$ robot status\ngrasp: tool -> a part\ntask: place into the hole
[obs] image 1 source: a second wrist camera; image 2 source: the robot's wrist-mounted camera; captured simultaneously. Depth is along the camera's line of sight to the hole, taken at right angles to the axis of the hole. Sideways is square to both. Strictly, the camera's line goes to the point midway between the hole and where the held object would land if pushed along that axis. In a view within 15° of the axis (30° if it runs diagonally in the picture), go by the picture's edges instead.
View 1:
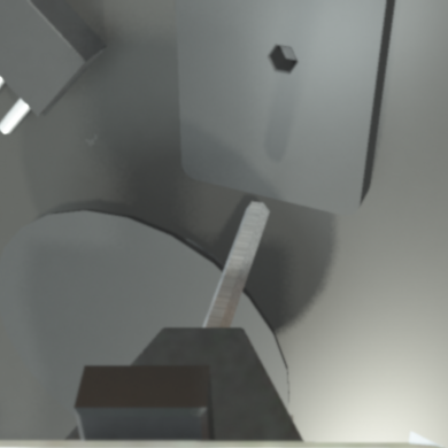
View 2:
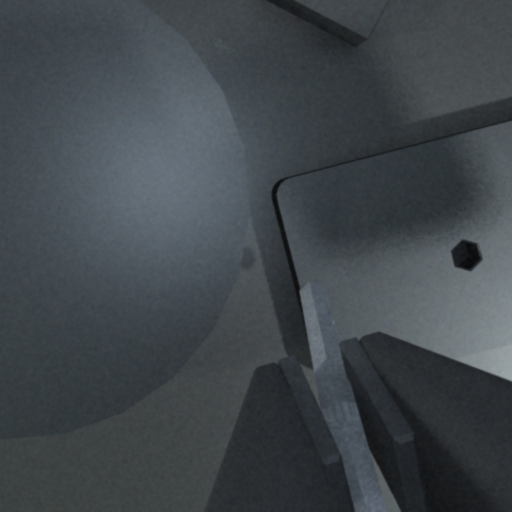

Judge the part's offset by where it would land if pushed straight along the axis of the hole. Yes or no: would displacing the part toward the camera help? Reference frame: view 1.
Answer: Yes

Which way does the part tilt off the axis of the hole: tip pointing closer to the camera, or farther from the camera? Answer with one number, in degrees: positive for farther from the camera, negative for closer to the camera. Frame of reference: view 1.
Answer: -3.0

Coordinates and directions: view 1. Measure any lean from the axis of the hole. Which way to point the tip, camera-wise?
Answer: Away from the camera.

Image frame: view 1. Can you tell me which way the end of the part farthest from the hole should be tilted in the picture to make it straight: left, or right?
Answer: Left

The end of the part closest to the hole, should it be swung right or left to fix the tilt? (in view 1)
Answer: It should be swung right.

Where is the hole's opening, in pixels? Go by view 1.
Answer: (282, 59)

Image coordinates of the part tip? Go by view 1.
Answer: (258, 209)

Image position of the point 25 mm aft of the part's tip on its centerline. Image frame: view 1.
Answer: (225, 301)

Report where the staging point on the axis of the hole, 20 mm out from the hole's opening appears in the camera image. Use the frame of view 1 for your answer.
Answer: (240, 105)

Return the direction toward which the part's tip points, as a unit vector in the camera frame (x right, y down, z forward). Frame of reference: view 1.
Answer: [0.25, -0.71, 0.65]

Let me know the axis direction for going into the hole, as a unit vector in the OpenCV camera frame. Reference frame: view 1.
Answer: [0.39, -0.58, 0.72]

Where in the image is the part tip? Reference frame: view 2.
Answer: (312, 293)

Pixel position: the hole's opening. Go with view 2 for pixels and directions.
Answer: (466, 255)

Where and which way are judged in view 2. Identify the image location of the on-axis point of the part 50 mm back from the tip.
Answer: (346, 437)

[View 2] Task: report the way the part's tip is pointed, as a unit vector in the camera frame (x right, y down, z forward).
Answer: [0.13, -0.19, 0.97]

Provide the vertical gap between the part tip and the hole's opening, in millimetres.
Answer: 6.4 mm

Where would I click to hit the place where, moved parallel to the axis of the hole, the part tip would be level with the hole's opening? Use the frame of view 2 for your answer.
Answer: (306, 288)

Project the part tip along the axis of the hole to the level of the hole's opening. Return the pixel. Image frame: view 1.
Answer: (269, 193)
